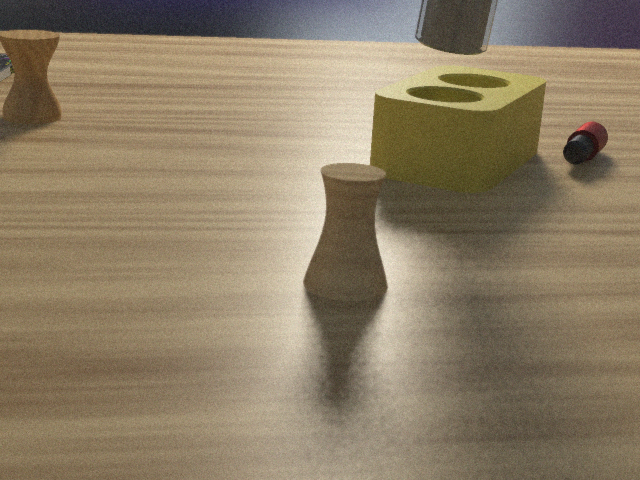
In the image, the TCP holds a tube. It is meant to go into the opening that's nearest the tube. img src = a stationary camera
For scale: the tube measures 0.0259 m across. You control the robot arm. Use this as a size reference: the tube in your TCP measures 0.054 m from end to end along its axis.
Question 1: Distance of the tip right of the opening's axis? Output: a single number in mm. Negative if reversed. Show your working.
Tip at [450, 45], opening at [445, 94]
Gap along the axis ≈ 17.6 mm
Pushed straight in, it lands at [445, 94]
Its miss has a component of 0.5 px right
Scale that way ≈ 2.79 px/mm
Offset = 0.5 / 2.79 = 0.2 mm
Final answer: 0.2
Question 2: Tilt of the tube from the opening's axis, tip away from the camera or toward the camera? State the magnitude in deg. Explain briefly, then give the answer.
If it were straight, the tube would be seen about 81° from end-on
It's seen about 77° from end-on
Its back end leans 81 - 77 = 4° toward the camera, so its tip points away from the camera
Final answer: away, 4°
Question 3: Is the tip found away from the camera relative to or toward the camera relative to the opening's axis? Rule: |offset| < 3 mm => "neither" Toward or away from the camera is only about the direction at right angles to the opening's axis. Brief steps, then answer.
Tip at [450, 45], opening at [445, 94]
Gap along the axis ≈ 17.6 mm
Pushed straight in, it lands at [445, 94]
Its miss has a component of 0.1 px toward the camera
Scale that way ≈ 0.54 px/mm
Offset = 0.1 / 0.54 = 0.2 mm
Final answer: neither
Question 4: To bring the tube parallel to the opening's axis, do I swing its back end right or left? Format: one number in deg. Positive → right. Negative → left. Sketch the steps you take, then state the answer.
Tip at [450, 45]
10 mm back along its center line: [456, 17]
If it were straight, that would be at [453, 16]
The difference has a component of 3.1 px right
At about 2.86 px/mm, that's 3.1 / 2.86 = 1.1 mm
Its back end leans asin(1.1 / 10) = 6° that way, so its tip points left
Final answer: -6
